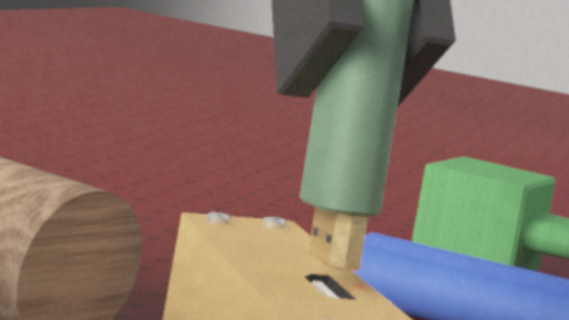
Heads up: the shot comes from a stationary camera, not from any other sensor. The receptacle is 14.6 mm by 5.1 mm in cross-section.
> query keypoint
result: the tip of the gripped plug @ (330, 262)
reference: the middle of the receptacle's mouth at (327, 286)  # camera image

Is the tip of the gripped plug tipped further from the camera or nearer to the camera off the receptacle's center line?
nearer
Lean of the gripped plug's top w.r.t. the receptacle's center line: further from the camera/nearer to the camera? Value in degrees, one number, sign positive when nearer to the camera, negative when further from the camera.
-4
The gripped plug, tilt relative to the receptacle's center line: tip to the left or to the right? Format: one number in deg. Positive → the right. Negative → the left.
1
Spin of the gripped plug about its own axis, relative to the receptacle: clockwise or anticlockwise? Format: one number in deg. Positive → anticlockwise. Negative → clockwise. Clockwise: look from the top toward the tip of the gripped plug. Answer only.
2
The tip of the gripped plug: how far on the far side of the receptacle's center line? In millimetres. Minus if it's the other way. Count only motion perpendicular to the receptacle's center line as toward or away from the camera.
0.7
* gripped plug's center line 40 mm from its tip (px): (368, 20)
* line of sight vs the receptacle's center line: 76°
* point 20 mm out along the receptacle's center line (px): (349, 165)
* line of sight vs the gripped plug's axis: 81°
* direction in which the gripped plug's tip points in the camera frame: [-0.15, 0.99, -0.04]
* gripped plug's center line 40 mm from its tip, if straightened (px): (374, 21)
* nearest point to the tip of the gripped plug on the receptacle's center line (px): (332, 263)
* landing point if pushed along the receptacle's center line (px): (326, 284)
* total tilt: 5°
